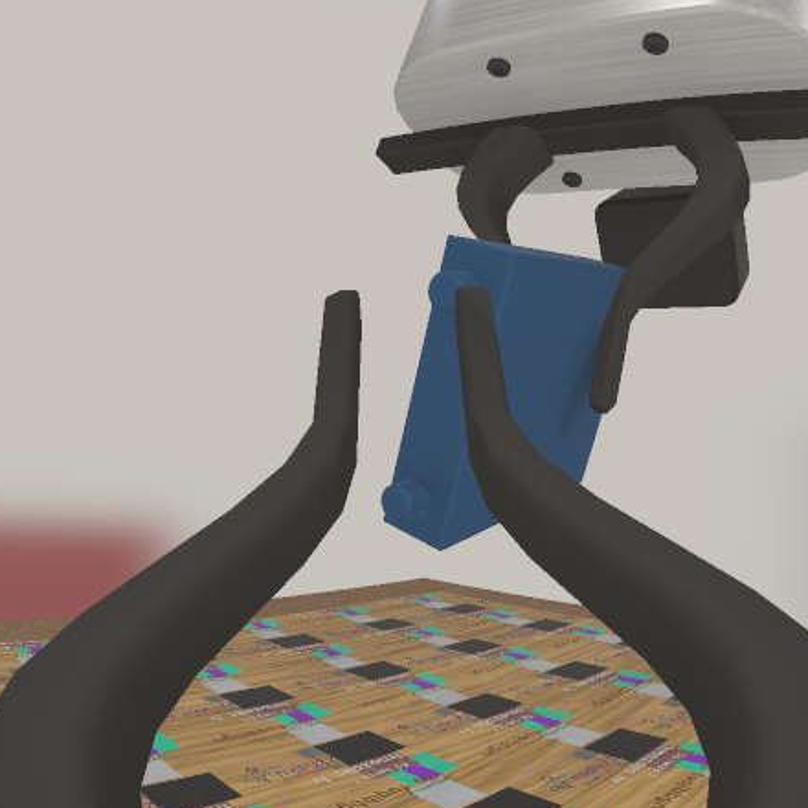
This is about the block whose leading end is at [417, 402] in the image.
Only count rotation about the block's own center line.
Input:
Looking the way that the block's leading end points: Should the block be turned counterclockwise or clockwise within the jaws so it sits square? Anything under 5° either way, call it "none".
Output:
Clockwise
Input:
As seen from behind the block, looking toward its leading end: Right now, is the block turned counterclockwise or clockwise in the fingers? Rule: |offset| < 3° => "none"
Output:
Counterclockwise
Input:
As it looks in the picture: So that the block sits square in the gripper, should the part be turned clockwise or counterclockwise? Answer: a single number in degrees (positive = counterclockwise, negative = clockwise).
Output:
16
